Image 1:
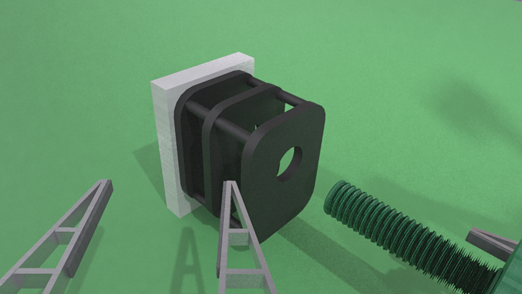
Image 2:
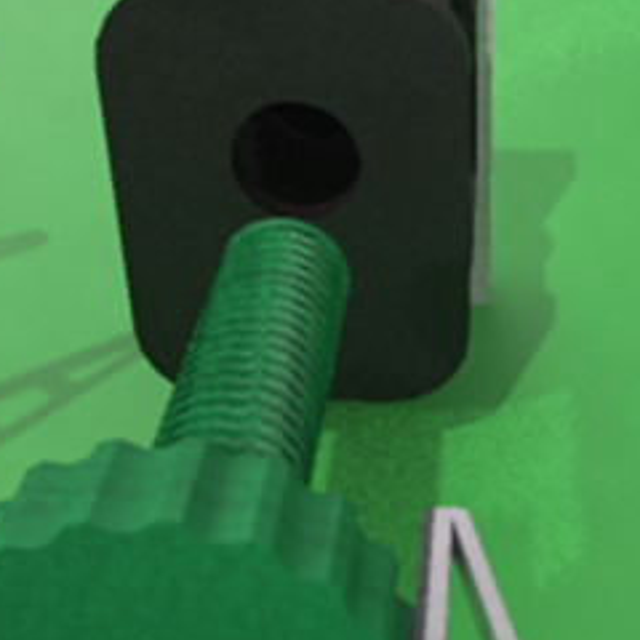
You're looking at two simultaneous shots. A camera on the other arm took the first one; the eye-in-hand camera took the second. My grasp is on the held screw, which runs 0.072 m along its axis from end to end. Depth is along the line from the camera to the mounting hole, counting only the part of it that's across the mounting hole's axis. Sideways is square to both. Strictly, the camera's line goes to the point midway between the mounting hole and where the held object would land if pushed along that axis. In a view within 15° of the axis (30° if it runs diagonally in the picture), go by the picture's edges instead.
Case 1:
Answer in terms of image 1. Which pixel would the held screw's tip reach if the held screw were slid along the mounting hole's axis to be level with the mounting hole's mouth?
(291, 170)
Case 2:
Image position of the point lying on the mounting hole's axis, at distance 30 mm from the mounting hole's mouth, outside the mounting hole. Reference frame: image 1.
(348, 198)
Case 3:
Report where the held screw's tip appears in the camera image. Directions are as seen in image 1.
(334, 196)
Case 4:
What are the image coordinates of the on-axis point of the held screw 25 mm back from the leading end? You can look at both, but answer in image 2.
(254, 385)
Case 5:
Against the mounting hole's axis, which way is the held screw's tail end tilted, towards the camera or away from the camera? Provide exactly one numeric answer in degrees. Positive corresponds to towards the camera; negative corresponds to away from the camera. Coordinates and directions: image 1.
0.0
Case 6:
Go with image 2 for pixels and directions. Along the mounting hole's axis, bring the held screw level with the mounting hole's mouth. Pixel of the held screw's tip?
(308, 192)
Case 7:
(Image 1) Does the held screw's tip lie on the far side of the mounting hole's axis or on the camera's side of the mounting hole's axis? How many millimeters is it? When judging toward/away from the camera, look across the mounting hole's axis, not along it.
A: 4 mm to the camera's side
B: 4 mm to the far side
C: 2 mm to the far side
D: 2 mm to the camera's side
B
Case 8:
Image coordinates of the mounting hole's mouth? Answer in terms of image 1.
(289, 164)
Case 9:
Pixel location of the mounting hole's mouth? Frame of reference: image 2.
(296, 162)
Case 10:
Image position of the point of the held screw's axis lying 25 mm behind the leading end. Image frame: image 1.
(389, 228)
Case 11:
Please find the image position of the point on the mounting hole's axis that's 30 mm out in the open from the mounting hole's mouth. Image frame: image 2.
(262, 269)
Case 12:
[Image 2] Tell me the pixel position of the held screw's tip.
(285, 273)
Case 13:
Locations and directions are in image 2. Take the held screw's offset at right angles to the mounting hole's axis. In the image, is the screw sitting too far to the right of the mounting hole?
Yes
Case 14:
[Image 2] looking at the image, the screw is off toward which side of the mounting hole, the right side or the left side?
the right side
